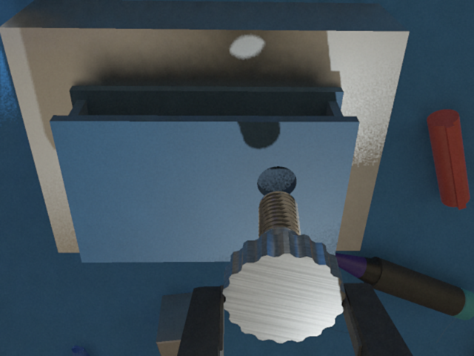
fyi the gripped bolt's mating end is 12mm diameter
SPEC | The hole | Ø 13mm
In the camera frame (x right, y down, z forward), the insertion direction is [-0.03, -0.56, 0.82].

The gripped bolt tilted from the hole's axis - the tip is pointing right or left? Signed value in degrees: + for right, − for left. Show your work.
Tip at [277, 206]
30 mm back along its center line: [281, 273]
If it were straight, that would be at [289, 278]
The difference has a component of 7.0 px left
At about 3.96 px/mm, that's 7.0 / 3.96 = 1.8 mm
Its back end leans asin(1.8 / 30) = 3° that way, so its tip points right
So: 3
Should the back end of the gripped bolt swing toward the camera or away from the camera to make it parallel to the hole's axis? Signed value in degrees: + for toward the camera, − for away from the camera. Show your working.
If it were straight, the gripped bolt would be seen about 38° from end-on
It's seen about 34° from end-on
Its back end leans 38 - 34 = 4° toward the camera, so its tip points away from the camera
So: -4
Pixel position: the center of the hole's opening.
[276, 182]
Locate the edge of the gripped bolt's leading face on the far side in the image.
[280, 221]
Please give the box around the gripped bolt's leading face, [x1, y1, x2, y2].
[259, 190, 296, 221]
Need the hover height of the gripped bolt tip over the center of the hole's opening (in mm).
11.8 mm
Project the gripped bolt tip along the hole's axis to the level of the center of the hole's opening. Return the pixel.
[274, 183]
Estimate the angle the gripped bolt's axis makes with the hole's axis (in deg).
5 degrees
